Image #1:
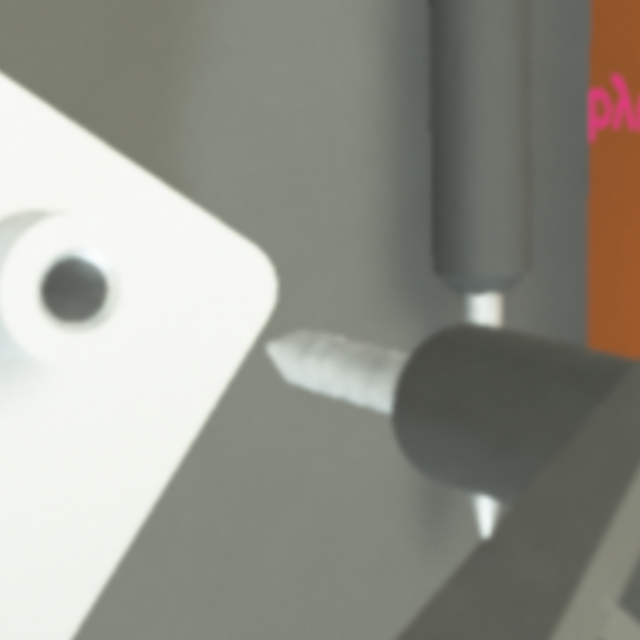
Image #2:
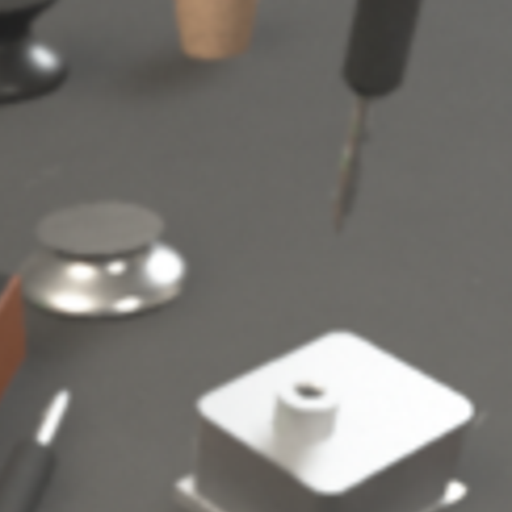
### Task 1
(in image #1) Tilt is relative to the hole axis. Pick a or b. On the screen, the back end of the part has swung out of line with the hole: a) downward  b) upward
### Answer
a

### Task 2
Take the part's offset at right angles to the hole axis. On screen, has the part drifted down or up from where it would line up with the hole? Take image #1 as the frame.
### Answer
Down

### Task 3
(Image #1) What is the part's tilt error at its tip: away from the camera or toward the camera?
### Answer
The tip is off by 2° away from the camera.

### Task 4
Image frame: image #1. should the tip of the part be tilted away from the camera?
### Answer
no
